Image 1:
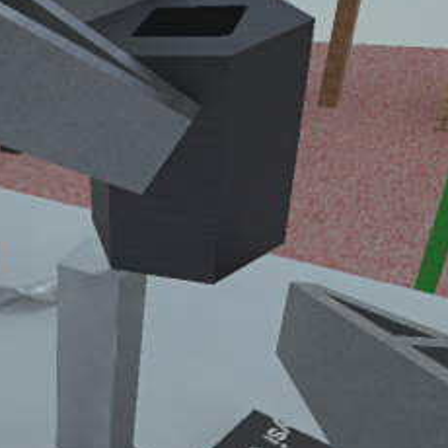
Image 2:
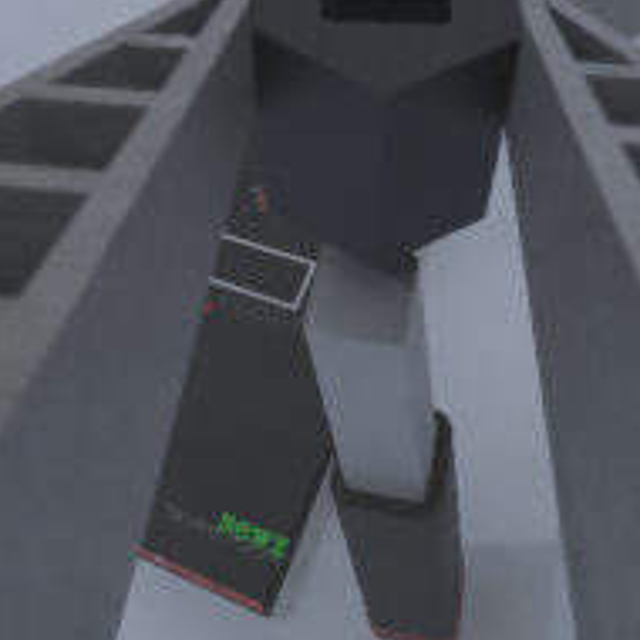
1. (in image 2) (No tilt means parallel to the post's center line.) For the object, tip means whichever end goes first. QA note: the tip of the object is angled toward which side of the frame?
Left
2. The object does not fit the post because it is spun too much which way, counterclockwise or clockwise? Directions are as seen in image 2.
counterclockwise
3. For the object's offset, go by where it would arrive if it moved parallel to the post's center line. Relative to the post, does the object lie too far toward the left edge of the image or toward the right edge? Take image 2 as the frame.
It lies too far toward the right edge.
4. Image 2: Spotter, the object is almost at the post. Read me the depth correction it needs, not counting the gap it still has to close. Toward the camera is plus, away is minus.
+13.3 mm
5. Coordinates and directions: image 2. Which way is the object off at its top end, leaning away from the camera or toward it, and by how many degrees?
Toward the camera, 3°
